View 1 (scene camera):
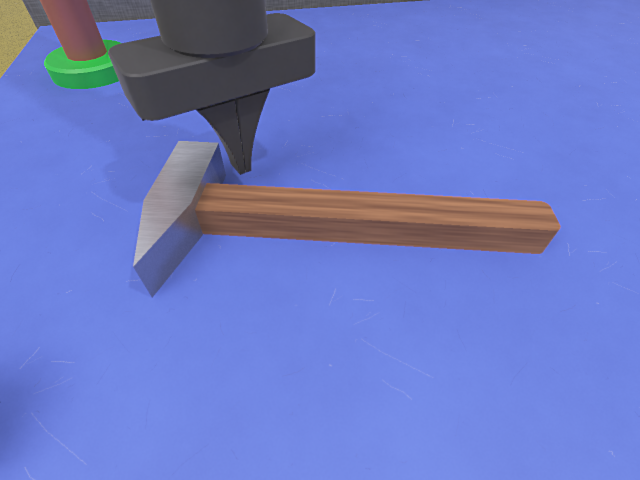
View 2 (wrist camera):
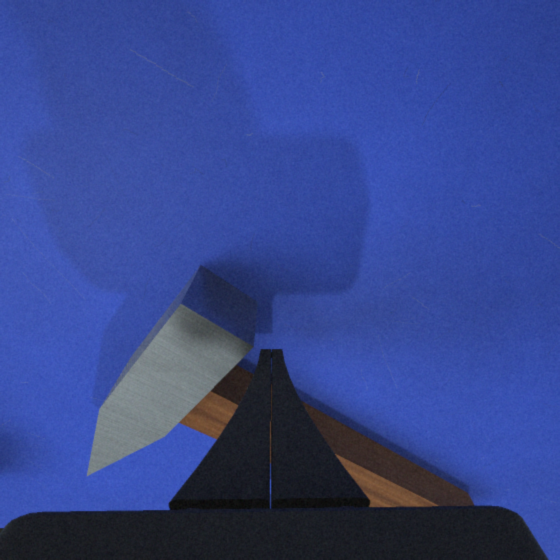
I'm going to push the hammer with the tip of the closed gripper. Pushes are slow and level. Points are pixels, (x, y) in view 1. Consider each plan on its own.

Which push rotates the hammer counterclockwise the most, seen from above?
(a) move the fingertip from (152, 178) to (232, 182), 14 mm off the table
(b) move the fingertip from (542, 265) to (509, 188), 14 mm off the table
(b)

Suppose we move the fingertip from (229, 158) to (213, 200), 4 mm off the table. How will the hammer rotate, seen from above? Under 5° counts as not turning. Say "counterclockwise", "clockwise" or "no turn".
no turn

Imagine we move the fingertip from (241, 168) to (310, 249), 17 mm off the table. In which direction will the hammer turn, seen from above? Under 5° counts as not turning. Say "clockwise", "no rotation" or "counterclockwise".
clockwise
